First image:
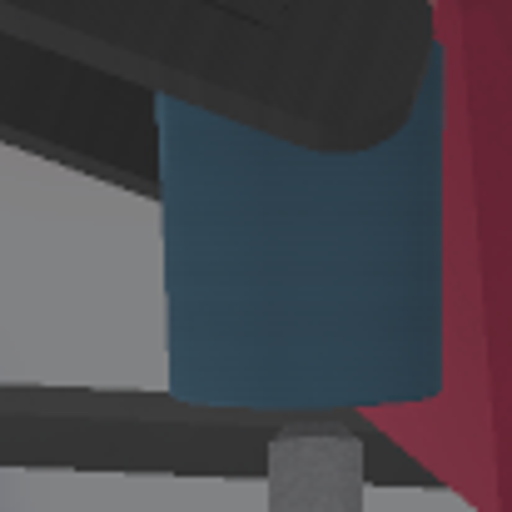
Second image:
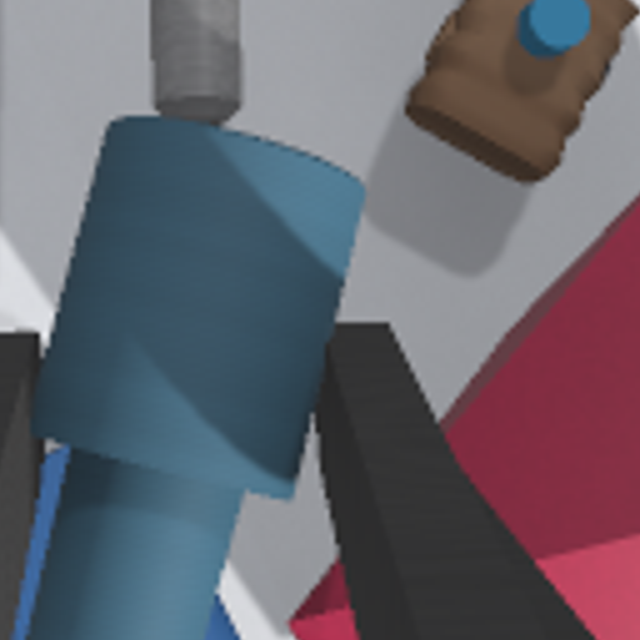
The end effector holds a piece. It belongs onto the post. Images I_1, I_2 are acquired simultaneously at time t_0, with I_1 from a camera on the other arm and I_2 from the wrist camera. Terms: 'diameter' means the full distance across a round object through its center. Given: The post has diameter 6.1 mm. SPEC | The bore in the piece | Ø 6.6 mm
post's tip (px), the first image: (314, 426)
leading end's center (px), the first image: (306, 394)
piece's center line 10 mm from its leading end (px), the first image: (303, 233)
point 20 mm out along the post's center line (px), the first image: (308, 107)
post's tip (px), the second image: (197, 123)
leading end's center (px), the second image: (237, 157)
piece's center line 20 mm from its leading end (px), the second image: (161, 455)
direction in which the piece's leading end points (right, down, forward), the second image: [0.24, -0.95, 0.18]
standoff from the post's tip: 2.5 mm
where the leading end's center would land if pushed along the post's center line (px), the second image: (236, 120)
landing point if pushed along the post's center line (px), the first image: (306, 433)

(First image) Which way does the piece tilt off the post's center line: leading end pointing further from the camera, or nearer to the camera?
further

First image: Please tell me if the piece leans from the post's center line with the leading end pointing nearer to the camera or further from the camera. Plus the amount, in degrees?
16 deg further

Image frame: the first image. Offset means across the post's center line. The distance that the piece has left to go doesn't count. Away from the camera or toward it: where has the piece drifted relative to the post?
Away from it

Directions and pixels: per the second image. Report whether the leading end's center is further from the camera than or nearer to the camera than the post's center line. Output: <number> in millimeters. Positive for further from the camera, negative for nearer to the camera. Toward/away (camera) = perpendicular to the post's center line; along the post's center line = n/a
-0.5
